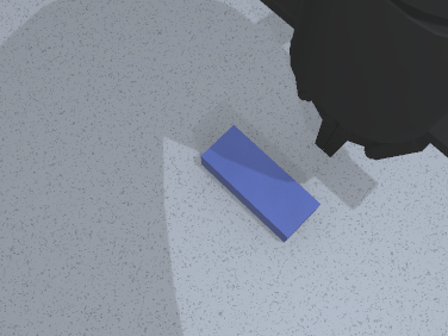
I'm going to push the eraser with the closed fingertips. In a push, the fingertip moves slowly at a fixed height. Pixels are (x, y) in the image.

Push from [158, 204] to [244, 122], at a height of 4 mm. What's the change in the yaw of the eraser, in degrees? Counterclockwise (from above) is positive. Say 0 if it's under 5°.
-48
